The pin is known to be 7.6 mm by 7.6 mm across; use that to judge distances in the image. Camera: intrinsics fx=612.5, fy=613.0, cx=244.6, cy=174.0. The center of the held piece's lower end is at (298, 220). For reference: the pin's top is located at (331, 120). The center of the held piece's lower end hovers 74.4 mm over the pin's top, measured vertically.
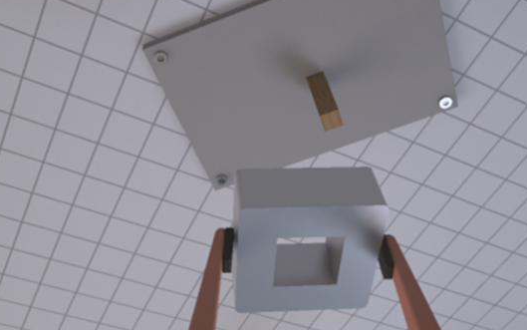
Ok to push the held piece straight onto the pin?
Not yet. Twist the held piece 22 deg counterclockwise, as seen from its tail end. Move the held piece 19.0 mm right and 22.6 mm away from the camera. Then guide it straight on.

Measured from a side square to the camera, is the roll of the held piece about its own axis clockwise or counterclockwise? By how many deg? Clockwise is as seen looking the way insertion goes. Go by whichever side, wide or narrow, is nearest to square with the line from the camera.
15 deg clockwise

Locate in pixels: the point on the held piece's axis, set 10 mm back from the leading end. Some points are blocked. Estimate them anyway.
(304, 246)

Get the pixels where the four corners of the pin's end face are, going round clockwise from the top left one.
(319, 116), (338, 109), (343, 125), (324, 131)

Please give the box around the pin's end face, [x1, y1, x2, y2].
[319, 109, 343, 131]

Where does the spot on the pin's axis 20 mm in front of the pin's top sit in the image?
(342, 150)

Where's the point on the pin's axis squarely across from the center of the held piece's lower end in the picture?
(383, 258)

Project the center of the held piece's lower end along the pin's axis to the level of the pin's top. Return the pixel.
(267, 86)
